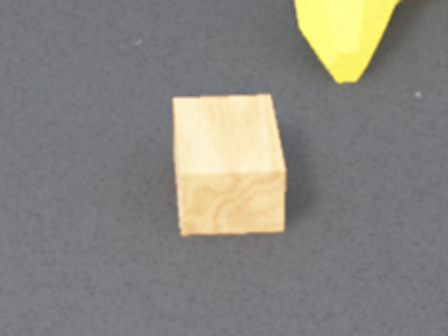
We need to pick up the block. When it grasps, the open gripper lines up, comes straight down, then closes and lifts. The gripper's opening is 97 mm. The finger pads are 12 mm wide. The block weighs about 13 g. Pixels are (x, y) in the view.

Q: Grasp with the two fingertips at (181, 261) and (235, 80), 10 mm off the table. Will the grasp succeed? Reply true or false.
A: true
